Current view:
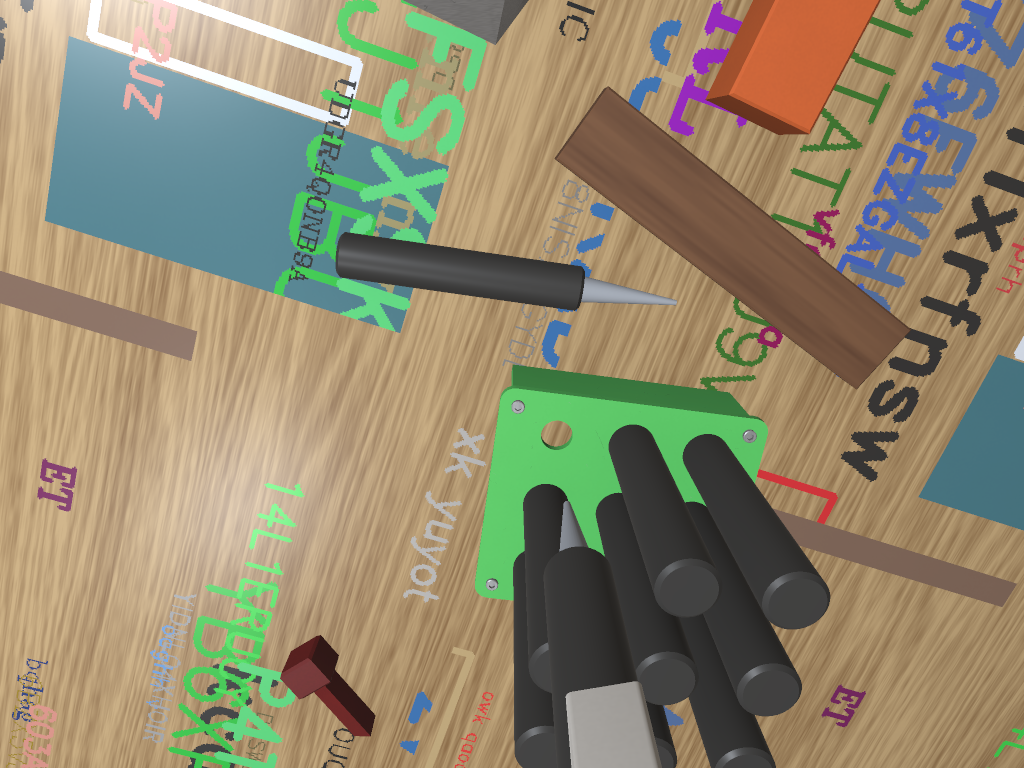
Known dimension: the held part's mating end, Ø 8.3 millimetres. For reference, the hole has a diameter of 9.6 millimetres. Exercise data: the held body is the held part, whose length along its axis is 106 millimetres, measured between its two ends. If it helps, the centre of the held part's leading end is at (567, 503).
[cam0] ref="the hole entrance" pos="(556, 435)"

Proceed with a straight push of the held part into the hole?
Yes. It's lined up and straight, so push it straight in.
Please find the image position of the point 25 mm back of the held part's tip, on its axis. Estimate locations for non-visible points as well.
(575, 559)
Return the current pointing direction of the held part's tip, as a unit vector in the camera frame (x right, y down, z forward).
[0.00, -0.31, 0.95]
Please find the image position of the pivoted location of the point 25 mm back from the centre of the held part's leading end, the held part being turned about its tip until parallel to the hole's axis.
(575, 559)
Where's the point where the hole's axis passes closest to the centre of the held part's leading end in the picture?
(567, 504)
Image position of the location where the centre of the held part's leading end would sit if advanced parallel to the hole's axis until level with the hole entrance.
(556, 434)
